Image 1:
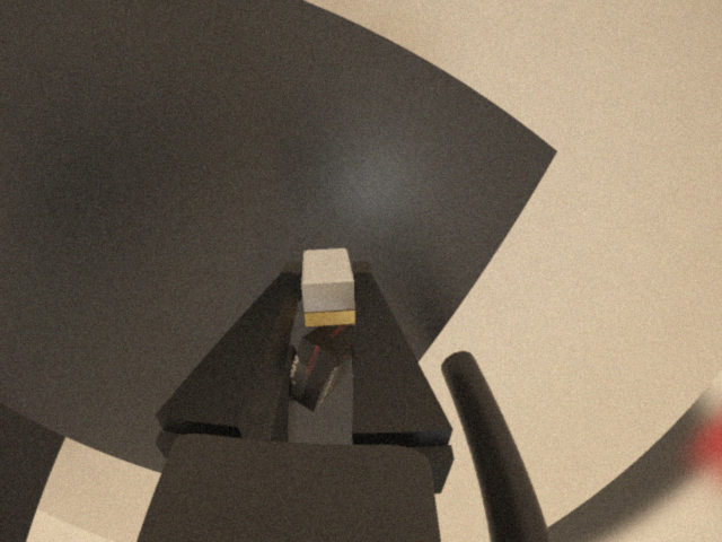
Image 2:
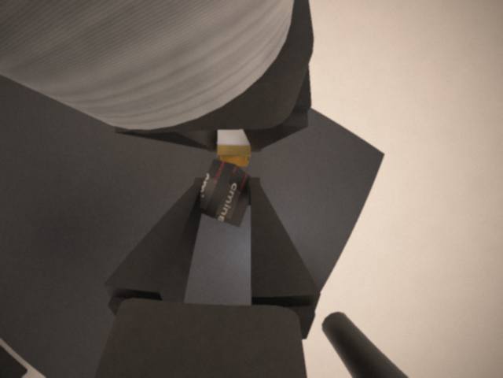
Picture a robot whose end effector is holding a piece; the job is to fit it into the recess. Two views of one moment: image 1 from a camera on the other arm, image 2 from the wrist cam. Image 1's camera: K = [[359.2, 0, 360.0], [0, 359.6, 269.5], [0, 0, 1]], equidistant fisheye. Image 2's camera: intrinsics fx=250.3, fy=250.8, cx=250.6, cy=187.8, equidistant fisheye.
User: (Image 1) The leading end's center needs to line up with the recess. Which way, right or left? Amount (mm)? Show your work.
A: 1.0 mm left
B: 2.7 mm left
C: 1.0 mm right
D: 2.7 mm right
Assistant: Leading end at (334, 333), recess at (328, 304)
Gap along the axis ≈ 10.7 mm
Pushed straight in, it lands at (334, 317)
Its miss has a component of 4.7 px right
Scale that way ≈ 1.75 px/mm
Offset = 4.7 / 1.75 = 2.7 mm
So: B
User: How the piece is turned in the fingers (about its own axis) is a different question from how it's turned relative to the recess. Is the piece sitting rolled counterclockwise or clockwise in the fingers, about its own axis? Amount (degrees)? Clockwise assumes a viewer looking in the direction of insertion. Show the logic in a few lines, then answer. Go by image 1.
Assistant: Across its leading end, its midline runs from (319, 325) to (350, 342)
Square in the fingers, that would run from (317, 328) to (352, 338)
So it's rolled about 26° counterclockwise
So: Counterclockwise, 26°
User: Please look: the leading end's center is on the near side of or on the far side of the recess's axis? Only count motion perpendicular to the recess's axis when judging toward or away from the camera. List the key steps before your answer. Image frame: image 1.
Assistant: Image 1: leading end at (334, 333), recess at (328, 304)
Image 2: leading end at (236, 170), recess at (233, 161)
Let g be the gap along the axis, d the offset away from image 1's camera, and s the offset to the right in image 1
s ≈ 2.7 mm
In image 1 it looks 16.8 mm out along the axis: 0.87 g - 0.49 d = 16.8
In image 2 it looks 7.4 mm out along the axis: 0.98 g + 0.2 d = 7.4
Solving: g = 10.7 mm, d = -15.3 mm
So: Near side
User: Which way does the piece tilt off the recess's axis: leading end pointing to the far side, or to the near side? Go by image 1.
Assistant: Far side
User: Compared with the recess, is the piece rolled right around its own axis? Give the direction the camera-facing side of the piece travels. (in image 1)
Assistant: No
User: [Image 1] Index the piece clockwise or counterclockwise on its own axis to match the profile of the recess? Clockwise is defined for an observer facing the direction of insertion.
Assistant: Clockwise
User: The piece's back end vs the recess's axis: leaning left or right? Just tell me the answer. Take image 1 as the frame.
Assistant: Left
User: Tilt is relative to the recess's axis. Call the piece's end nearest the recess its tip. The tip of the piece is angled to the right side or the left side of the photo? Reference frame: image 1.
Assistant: It is angled to the right side.
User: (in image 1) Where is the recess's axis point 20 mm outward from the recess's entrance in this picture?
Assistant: (330, 332)
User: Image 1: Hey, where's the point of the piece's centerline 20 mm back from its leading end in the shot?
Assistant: (324, 360)
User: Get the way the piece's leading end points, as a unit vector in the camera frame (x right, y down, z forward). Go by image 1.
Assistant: [0.34, -0.88, -0.32]
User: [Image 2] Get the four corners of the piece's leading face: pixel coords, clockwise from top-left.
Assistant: (213, 158), (235, 164), (257, 181), (237, 176)
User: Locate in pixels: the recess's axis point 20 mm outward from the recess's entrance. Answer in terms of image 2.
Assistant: (233, 184)
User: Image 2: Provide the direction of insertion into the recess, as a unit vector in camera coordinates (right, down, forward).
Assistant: [0.00, -1.00, 0.10]
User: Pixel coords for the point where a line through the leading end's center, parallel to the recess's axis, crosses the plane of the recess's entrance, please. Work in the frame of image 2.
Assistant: (236, 157)
